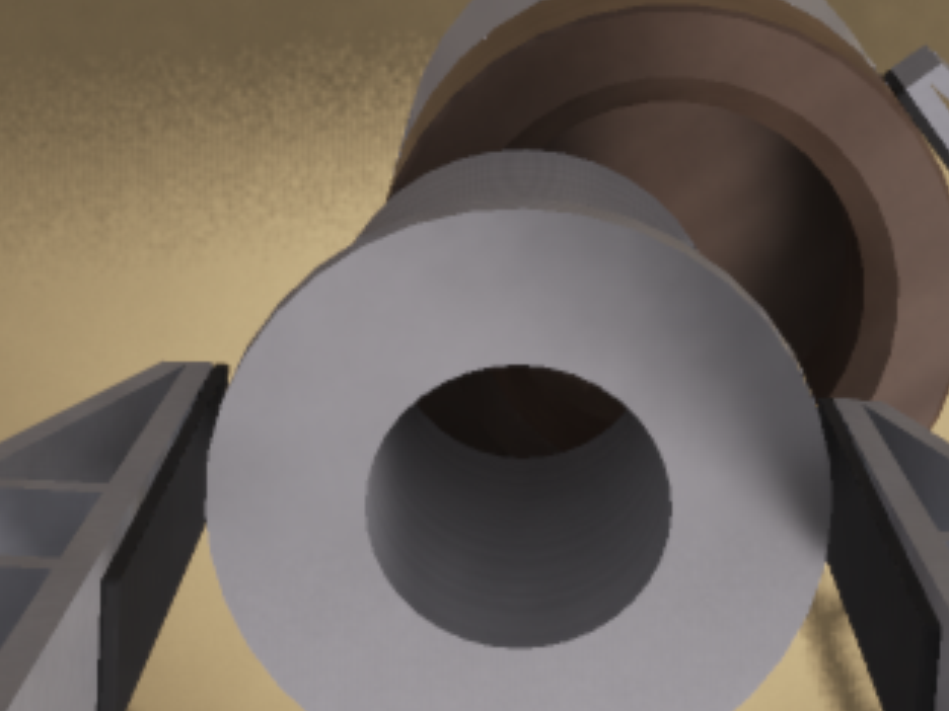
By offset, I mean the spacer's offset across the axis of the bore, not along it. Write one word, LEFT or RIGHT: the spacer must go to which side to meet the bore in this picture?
RIGHT

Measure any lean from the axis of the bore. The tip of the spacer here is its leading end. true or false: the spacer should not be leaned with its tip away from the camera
false

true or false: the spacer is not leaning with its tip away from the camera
true

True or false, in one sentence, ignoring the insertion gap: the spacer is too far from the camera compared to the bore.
True, it is too far from the camera.
